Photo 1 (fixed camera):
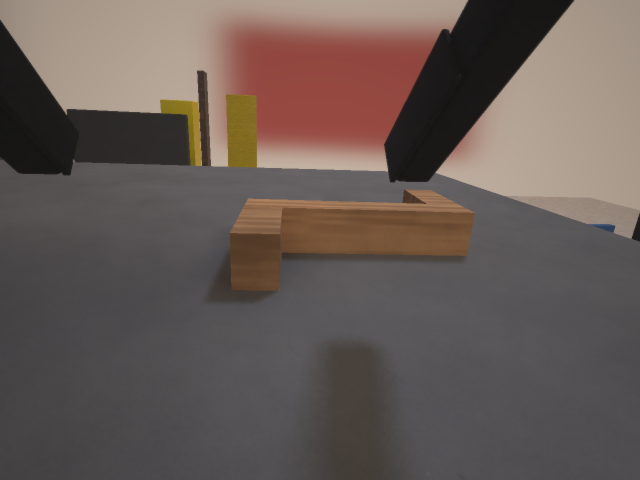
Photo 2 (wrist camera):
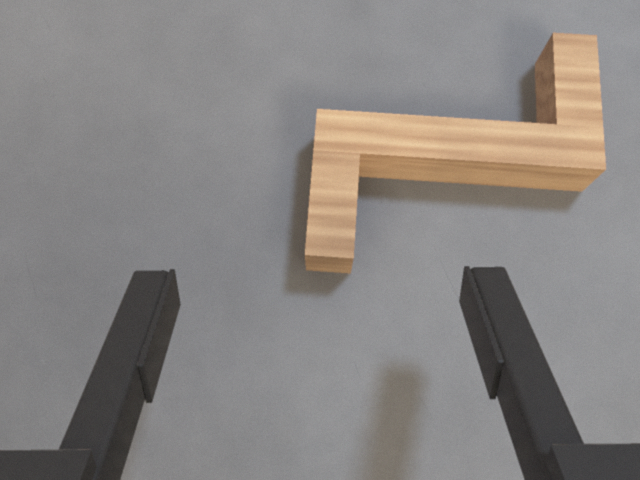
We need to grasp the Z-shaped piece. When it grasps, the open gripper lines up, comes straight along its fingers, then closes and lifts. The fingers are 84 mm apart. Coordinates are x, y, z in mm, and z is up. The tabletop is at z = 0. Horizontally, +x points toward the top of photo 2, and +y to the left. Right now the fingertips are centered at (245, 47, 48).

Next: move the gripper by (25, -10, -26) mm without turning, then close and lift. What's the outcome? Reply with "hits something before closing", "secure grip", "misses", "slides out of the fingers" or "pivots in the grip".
secure grip
